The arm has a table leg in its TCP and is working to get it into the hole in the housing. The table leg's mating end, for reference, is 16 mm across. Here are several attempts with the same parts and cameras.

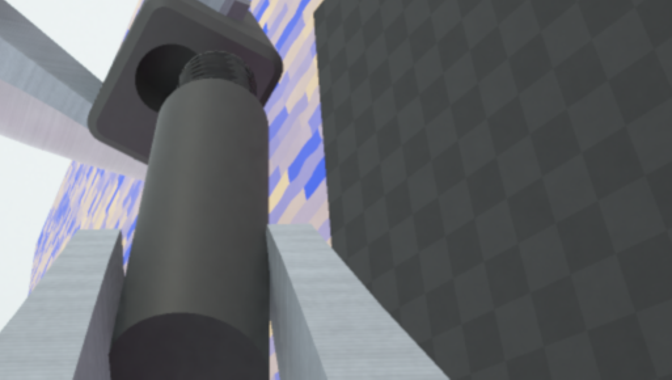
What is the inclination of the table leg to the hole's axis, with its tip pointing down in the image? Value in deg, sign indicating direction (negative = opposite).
-10
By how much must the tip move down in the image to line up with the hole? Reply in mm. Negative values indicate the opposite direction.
2.2
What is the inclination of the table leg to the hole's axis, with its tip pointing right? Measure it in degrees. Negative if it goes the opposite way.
5
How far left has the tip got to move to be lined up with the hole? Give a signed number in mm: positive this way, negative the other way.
9.5

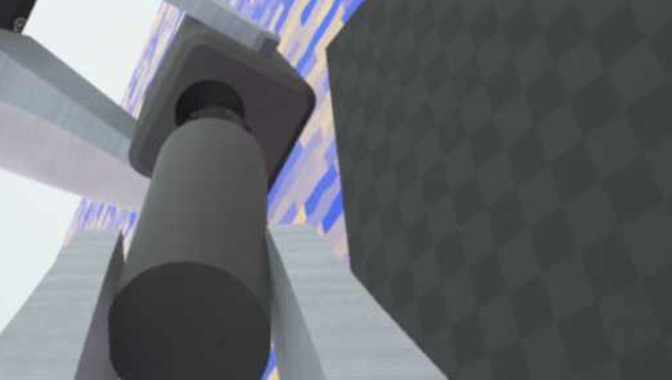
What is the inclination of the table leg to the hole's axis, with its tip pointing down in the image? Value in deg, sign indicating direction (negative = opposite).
0
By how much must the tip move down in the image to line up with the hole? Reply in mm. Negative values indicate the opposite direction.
-1.9
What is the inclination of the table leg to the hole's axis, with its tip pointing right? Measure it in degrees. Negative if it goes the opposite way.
4
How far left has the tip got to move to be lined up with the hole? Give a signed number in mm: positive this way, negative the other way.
0.6

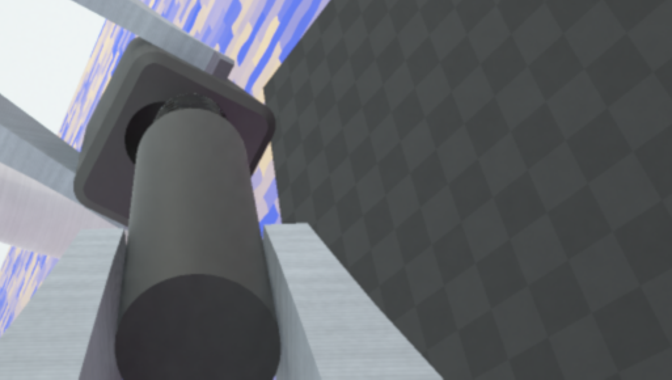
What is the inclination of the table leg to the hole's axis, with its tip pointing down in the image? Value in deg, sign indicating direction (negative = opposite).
-7
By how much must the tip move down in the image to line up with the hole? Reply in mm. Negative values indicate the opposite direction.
3.1
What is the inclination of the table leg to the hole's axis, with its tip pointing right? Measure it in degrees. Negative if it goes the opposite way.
5
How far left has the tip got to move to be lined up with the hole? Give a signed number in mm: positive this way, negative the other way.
5.5

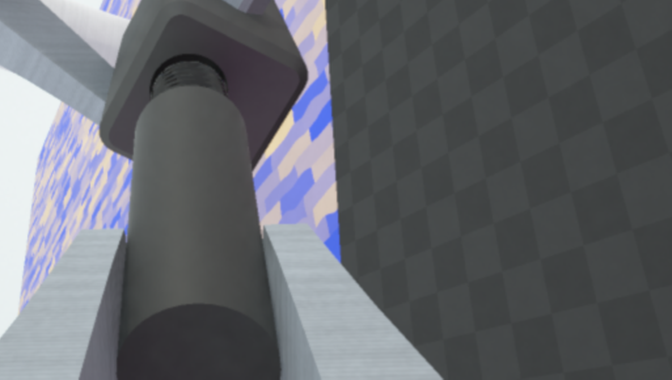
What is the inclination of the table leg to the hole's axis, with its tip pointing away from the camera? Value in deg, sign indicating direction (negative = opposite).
0
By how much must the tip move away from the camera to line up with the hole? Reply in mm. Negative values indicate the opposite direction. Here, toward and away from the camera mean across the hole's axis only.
-0.2
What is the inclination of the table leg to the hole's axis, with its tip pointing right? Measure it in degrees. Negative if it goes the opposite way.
0
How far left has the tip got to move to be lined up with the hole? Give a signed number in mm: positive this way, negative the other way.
0.1

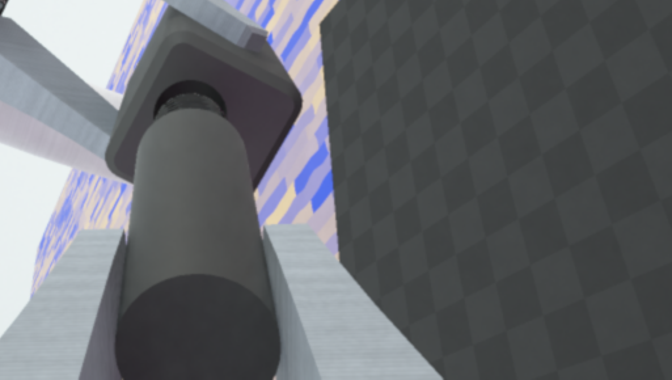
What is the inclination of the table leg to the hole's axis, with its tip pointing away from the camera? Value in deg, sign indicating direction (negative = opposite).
0
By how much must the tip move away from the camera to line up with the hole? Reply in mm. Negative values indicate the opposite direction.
0.0
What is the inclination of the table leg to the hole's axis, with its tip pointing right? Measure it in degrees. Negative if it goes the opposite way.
0
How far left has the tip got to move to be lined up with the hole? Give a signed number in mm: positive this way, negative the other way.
0.0

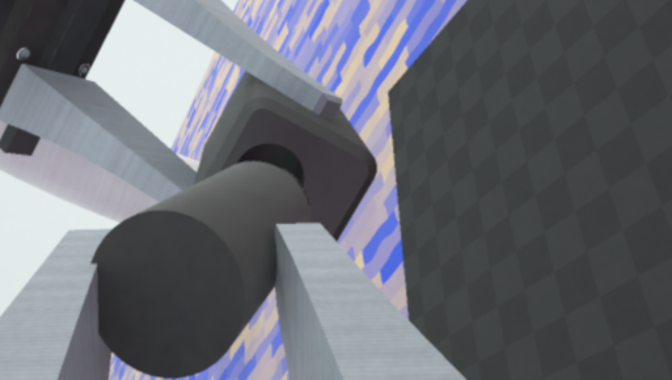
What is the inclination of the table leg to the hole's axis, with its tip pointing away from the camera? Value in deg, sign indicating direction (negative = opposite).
12
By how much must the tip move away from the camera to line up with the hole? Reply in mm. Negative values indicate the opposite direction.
0.1
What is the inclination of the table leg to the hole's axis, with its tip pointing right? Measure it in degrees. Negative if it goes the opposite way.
9
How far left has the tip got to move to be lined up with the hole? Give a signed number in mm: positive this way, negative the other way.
-0.2

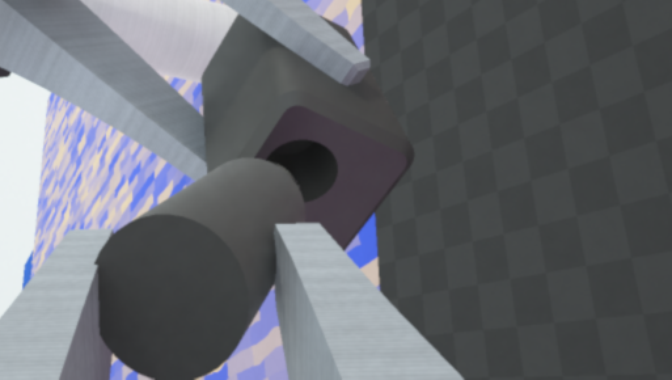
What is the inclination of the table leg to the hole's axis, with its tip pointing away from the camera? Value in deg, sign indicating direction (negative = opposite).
30
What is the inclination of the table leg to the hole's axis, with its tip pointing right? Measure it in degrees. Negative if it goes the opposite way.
7
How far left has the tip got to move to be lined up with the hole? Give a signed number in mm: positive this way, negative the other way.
-8.6

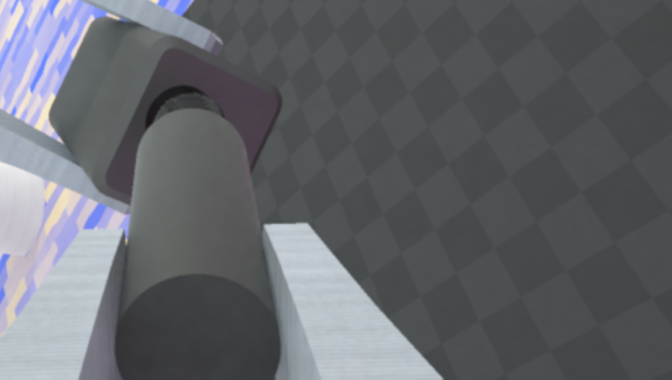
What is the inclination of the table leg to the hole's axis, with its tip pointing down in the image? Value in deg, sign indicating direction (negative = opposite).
-4
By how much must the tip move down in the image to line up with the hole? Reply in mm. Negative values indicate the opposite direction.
0.0
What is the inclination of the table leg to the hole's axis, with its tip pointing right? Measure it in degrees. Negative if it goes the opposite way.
19
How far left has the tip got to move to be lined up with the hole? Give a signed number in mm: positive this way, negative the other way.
0.0
